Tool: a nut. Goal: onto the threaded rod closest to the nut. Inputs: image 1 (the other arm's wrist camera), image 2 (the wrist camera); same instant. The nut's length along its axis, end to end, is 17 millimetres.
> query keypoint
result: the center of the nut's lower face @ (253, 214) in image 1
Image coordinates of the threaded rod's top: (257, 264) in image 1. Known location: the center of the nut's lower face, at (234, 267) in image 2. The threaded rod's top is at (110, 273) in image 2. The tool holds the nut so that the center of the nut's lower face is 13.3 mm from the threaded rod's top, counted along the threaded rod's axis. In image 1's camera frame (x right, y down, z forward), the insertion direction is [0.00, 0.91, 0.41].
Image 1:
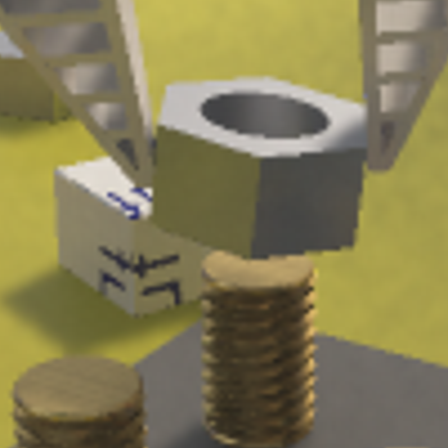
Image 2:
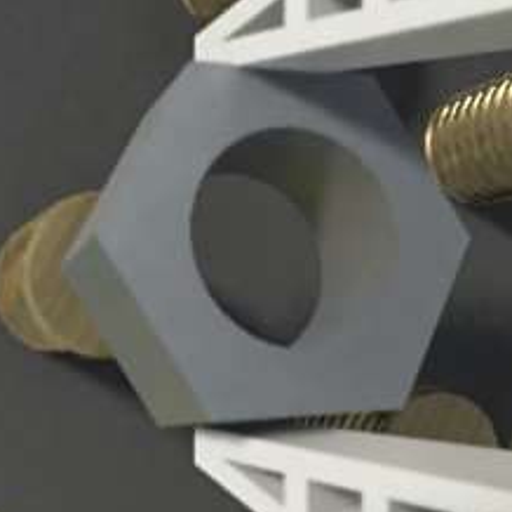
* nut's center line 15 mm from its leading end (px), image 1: (263, 126)
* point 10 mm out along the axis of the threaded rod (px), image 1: (257, 209)
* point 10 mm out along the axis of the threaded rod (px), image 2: (131, 268)
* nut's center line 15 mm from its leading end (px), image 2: (289, 240)
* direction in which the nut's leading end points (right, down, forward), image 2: [-0.39, 0.19, 0.90]
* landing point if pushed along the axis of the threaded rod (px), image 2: (196, 274)
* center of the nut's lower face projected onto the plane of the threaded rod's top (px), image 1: (254, 290)

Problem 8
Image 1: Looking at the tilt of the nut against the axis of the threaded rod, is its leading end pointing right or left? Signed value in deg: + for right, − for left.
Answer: -6

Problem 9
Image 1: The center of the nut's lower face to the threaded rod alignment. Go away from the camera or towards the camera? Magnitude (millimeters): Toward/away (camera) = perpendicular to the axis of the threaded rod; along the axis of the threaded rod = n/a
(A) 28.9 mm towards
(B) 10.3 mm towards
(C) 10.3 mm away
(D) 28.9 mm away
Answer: C
